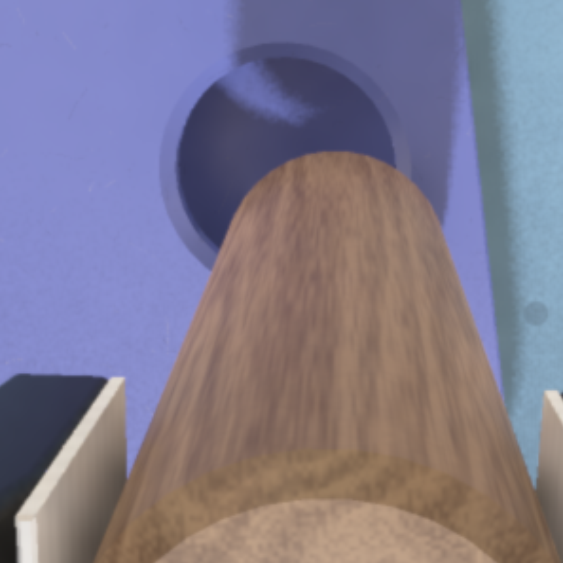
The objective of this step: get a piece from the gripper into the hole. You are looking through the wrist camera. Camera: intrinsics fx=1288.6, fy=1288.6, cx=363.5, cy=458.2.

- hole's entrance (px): (285, 174)
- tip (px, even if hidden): (336, 260)
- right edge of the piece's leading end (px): (430, 260)
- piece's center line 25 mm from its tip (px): (335, 308)
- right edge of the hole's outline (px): (396, 174)
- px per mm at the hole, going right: 7.4
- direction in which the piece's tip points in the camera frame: [-0.02, -0.37, 0.93]
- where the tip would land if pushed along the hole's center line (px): (336, 251)
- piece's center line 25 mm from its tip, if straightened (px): (335, 308)
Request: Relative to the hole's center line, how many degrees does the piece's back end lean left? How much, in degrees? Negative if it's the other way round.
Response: 0
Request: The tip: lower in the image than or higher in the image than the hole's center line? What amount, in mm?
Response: 11 mm lower
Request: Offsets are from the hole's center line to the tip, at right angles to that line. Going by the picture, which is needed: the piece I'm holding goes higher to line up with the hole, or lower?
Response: higher
